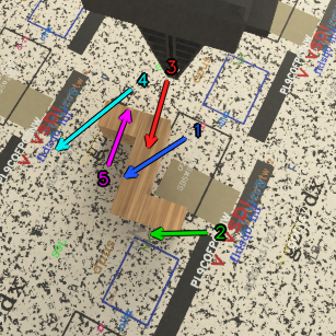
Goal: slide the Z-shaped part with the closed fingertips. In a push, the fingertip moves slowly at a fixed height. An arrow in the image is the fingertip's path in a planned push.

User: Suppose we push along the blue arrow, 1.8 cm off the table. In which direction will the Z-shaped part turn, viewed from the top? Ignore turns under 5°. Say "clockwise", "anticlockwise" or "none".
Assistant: anticlockwise
